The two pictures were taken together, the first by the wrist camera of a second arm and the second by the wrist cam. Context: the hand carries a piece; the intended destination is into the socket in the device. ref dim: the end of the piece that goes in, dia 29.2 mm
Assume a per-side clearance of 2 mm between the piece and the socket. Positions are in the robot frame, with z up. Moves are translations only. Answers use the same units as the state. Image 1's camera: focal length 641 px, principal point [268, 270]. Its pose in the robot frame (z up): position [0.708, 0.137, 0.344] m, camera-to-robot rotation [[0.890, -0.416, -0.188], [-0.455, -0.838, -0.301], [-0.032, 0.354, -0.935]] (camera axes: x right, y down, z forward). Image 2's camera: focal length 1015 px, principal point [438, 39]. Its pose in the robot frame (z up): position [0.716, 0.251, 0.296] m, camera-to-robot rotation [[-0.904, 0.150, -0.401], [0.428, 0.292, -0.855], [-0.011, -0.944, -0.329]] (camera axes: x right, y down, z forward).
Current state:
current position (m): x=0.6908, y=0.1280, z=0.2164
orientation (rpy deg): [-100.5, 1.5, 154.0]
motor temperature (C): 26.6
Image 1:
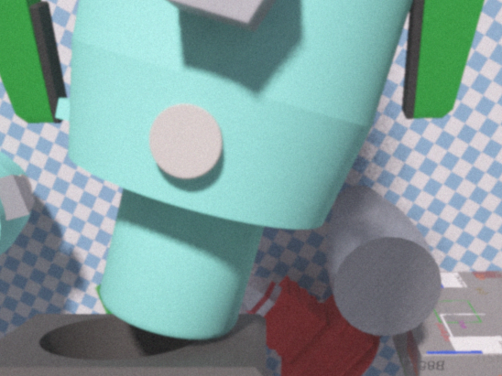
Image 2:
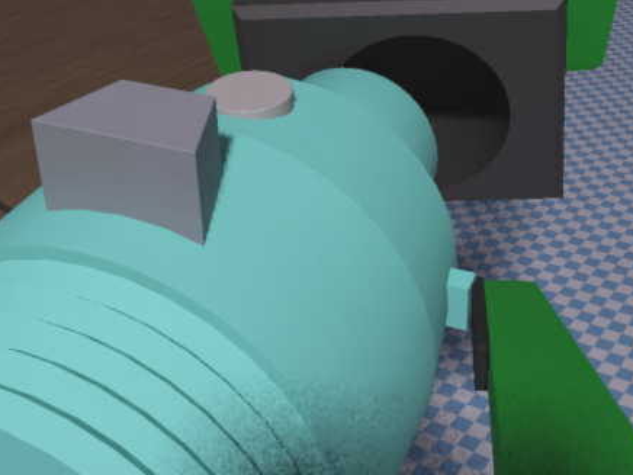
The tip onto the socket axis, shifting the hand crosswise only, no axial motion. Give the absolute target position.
x=0.6823, y=0.1325, z=0.2176
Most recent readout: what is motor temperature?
26.6 C
